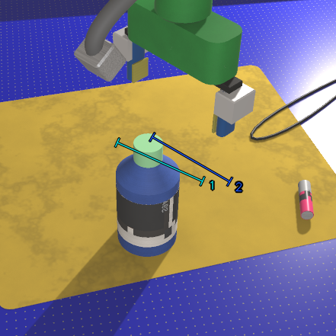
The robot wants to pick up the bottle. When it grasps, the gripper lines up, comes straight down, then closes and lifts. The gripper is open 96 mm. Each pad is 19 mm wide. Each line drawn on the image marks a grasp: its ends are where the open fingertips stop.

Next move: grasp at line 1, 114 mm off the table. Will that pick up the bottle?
Yes
